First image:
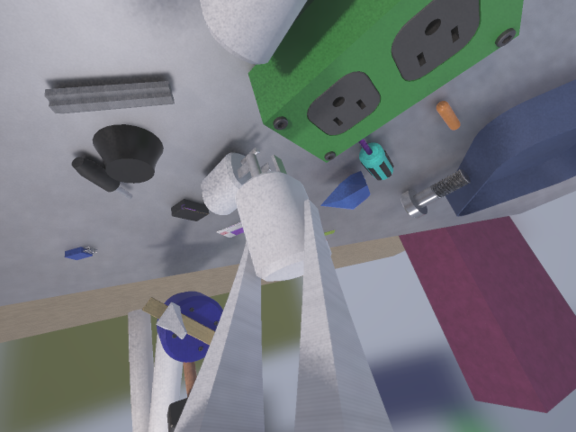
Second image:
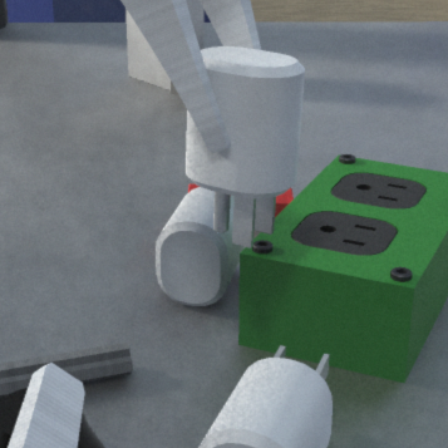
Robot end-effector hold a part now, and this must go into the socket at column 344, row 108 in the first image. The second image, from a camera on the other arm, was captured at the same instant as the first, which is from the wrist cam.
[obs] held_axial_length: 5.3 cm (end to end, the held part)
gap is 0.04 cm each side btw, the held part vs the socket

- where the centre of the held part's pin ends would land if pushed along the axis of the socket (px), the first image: (253, 141)
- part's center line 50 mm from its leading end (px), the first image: (295, 262)

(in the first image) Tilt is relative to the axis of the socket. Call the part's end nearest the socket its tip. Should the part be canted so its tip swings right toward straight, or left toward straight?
Right

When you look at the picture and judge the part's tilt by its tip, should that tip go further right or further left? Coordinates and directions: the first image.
The tip should go further right.
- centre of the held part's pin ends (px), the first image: (259, 161)

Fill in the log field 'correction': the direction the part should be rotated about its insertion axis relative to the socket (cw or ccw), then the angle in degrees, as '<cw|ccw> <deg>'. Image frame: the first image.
ccw 6

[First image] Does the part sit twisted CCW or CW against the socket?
It sits twisted 6° CW.
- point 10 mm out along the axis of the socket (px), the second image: (346, 204)
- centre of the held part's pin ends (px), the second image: (237, 234)
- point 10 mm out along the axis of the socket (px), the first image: (352, 124)
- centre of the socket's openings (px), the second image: (344, 232)
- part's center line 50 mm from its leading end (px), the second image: (246, 67)

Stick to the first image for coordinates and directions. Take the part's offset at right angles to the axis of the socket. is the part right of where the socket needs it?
no

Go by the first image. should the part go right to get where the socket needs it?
yes

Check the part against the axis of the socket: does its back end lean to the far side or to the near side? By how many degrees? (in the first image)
near side, 1 degree
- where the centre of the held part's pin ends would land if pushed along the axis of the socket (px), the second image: (237, 269)
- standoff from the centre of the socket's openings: 11.6 mm
